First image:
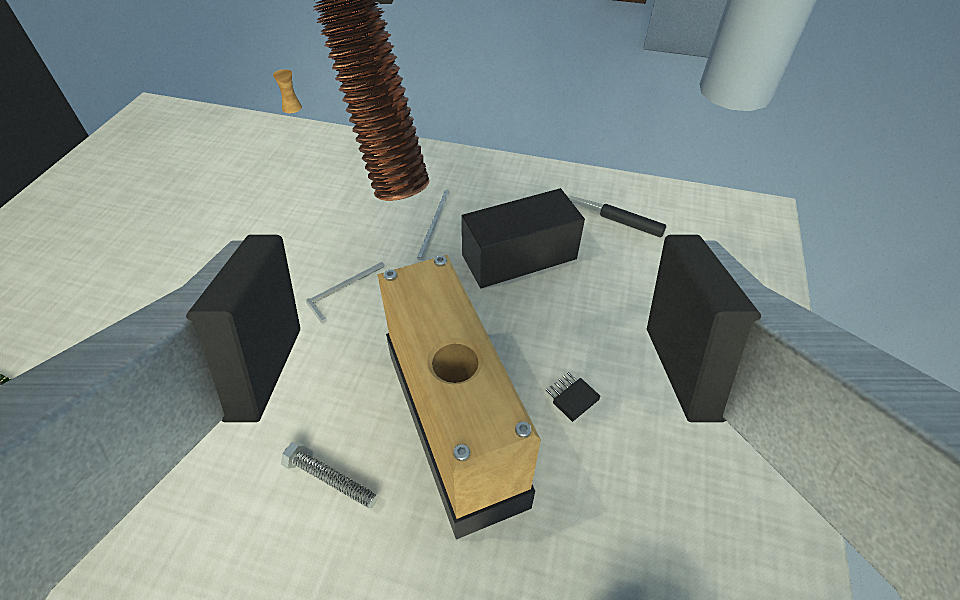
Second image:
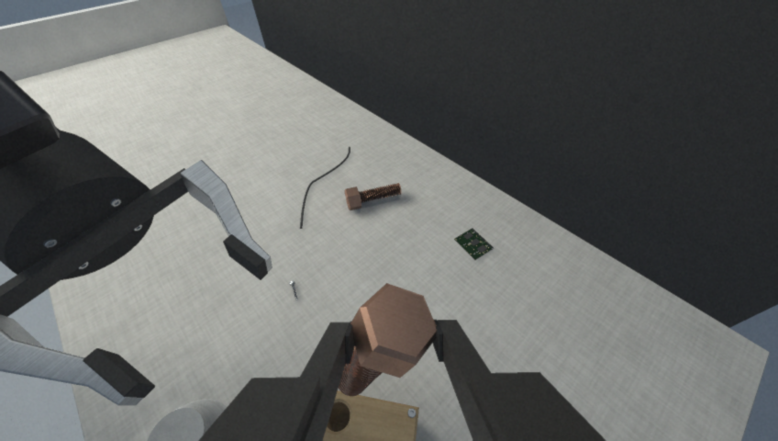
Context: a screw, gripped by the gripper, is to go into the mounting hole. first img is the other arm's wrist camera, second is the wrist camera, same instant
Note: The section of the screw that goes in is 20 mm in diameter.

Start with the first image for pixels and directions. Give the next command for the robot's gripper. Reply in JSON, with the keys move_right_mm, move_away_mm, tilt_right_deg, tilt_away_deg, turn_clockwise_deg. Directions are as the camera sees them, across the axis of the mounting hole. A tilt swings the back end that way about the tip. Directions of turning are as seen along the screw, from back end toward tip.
{"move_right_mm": 14.3, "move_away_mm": -15.3, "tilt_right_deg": 10, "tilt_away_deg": -17, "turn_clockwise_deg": 0}
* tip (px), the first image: (402, 188)
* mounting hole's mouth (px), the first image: (455, 360)
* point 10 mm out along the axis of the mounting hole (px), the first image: (454, 347)
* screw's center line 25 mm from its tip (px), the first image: (380, 116)
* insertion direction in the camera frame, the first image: [0.00, 0.65, 0.76]
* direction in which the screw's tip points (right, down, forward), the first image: [0.21, 0.81, 0.54]
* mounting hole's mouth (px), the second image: (337, 416)
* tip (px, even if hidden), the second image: (351, 378)
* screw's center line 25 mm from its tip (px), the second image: (362, 365)
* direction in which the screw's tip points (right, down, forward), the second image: [-0.32, 0.64, 0.70]
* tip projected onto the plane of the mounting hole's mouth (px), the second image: (362, 406)
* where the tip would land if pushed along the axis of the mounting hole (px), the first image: (420, 335)
